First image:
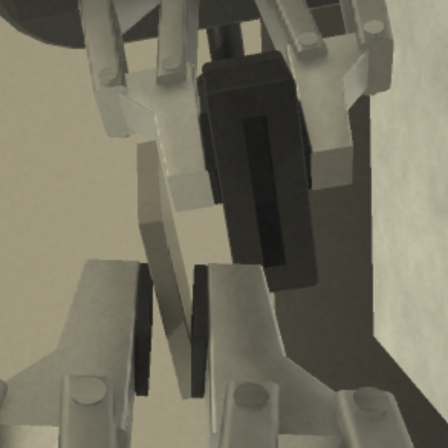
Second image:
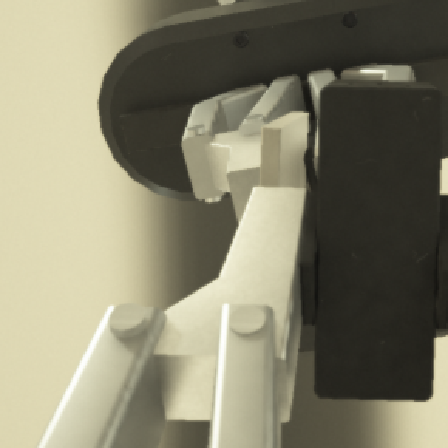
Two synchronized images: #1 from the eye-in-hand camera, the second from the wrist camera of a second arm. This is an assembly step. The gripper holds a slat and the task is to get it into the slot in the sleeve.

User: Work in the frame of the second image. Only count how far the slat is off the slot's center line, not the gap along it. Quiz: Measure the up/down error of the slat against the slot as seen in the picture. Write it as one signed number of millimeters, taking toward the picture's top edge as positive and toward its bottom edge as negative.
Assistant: -2 mm
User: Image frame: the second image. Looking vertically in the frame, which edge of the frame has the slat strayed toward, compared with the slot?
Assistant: The bottom edge
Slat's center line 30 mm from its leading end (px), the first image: (170, 293)
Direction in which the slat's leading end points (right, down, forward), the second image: [-0.06, 0.13, -0.99]
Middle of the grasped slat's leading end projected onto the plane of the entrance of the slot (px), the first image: (164, 200)
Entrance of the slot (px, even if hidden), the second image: (378, 215)
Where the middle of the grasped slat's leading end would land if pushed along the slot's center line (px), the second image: (260, 225)
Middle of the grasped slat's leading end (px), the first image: (164, 218)
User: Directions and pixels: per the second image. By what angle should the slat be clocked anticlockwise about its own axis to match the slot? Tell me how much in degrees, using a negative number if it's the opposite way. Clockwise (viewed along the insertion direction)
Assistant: -2
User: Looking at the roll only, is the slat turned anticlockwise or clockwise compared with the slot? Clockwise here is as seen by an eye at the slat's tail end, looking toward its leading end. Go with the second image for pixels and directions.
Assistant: Anticlockwise
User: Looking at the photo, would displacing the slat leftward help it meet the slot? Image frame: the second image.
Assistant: No
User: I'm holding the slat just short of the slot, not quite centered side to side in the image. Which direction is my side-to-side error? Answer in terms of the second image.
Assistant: Leftward.
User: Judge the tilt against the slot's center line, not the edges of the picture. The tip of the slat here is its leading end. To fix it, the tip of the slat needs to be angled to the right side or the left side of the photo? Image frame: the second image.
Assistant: It needs to be angled to the right side.
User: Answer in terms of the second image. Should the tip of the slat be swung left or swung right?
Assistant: It should be swung right.
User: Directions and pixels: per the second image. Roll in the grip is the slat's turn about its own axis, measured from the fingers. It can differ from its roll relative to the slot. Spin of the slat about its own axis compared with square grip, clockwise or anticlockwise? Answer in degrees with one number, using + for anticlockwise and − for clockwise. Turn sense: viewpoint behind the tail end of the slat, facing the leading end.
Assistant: 13
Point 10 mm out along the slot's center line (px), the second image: (378, 204)
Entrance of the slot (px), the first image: (265, 194)
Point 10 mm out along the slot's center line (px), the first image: (270, 214)
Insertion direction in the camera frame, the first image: [0.01, -0.43, 0.90]
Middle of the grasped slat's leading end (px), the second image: (267, 214)
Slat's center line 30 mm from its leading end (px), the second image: (293, 187)
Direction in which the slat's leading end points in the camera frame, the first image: [-0.04, -0.42, 0.91]
